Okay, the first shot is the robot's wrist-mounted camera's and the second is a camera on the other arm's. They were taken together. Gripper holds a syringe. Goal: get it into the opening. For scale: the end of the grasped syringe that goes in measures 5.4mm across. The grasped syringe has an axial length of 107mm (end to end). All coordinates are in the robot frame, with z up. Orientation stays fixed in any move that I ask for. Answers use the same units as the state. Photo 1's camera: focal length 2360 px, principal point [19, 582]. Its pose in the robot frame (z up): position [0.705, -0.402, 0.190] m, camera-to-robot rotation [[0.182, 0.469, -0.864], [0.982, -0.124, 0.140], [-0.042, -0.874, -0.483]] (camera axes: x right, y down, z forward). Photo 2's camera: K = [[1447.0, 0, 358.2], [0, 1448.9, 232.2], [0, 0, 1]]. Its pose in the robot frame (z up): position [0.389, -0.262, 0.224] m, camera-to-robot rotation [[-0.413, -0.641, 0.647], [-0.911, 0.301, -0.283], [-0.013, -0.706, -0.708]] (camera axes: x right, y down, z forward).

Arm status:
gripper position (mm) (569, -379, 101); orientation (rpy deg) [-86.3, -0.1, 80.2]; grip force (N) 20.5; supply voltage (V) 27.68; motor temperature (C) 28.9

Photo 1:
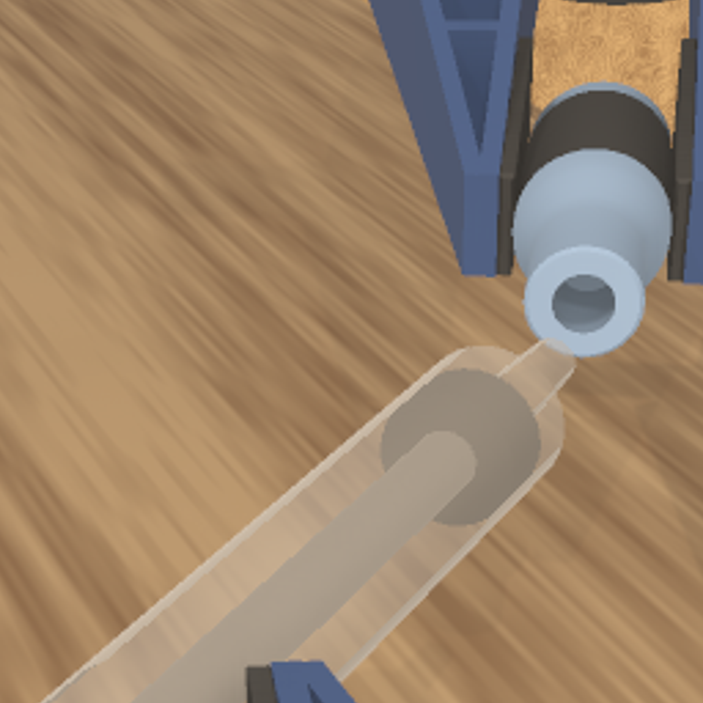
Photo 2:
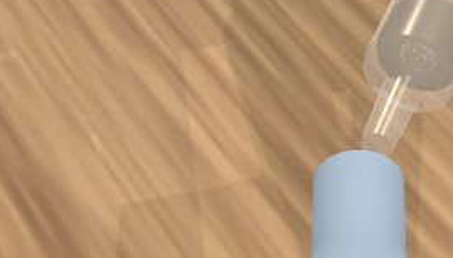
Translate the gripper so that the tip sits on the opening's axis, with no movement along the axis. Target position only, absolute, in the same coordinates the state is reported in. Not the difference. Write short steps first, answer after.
Now at (569, -379, 101)
Move by (1, 2, 2)
x: 569 + 1 = 570
y: -379 + 2 = -377
z: 101 + 2 = 103
Final answer: (570, -377, 103)

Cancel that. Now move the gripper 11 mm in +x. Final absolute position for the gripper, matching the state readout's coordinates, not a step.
(580, -379, 101)
